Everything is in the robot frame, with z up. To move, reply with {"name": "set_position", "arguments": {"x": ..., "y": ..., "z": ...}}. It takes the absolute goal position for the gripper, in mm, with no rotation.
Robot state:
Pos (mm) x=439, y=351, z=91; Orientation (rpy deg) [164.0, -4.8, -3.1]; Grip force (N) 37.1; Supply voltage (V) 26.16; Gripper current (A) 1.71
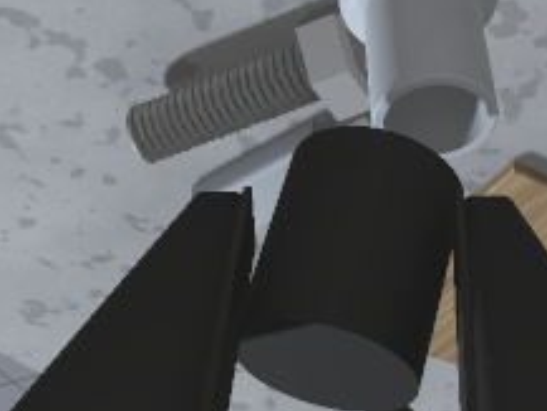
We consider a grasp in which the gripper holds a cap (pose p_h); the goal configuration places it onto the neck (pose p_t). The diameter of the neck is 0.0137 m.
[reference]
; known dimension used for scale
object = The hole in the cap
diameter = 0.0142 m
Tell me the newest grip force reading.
37.1 N
